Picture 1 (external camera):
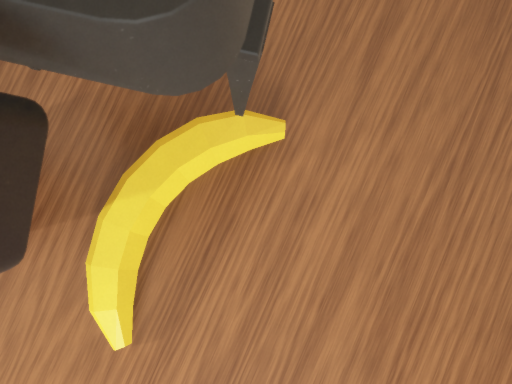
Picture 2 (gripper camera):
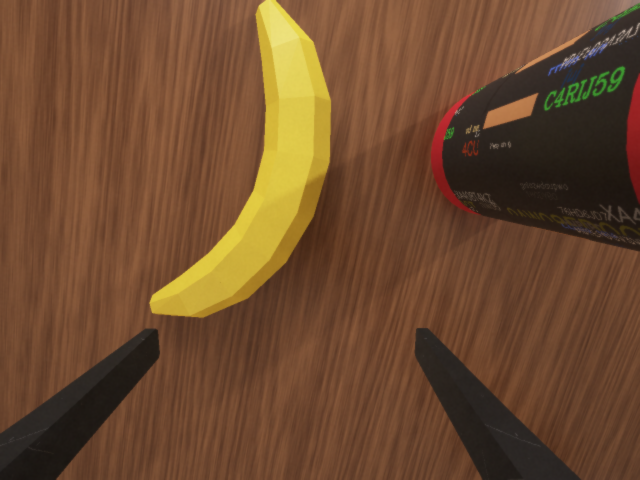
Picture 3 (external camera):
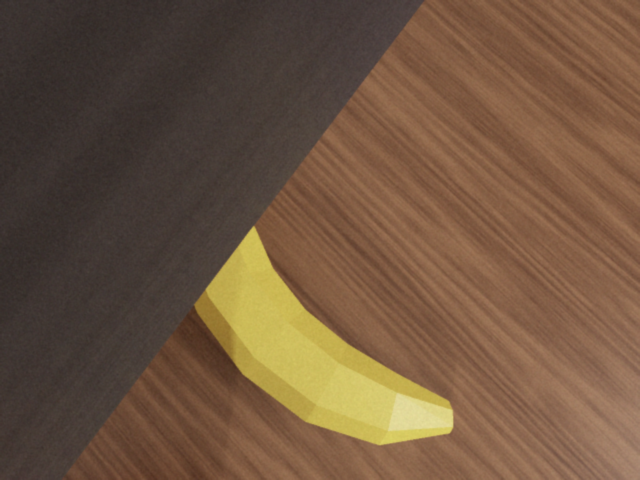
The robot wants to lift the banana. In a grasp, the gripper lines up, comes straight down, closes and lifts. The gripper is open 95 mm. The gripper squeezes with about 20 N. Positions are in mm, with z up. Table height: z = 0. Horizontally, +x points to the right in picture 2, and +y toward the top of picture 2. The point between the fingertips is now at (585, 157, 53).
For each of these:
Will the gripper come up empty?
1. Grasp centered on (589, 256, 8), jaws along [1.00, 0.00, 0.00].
No
